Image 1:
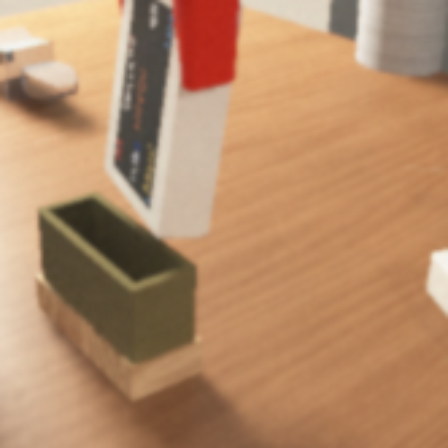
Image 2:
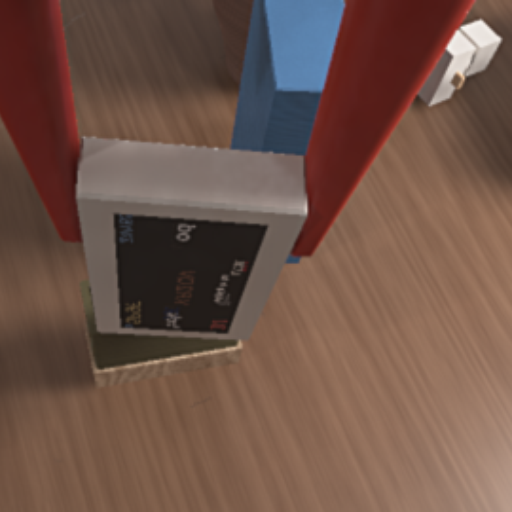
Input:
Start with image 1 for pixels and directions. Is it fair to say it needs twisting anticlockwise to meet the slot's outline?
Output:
Yes
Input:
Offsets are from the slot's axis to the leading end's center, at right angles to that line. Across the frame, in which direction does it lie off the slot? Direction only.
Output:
right
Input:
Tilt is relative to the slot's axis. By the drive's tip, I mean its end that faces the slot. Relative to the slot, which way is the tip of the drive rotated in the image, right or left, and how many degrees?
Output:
Left, 7.1 degrees
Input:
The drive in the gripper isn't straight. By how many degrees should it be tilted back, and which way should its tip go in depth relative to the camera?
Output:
3.9°, tip away from the camera
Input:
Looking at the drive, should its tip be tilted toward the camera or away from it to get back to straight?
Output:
away
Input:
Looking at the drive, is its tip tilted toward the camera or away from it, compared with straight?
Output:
toward
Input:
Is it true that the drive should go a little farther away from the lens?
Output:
No
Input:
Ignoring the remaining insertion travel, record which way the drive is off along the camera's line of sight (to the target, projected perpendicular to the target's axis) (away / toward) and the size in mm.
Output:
Away, 7.4 mm
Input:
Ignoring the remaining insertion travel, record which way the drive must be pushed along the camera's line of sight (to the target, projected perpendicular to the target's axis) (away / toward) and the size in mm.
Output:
Toward, 7.4 mm
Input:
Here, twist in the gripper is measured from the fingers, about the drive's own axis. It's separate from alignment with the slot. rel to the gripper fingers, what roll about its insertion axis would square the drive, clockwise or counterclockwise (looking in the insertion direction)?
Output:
clockwise
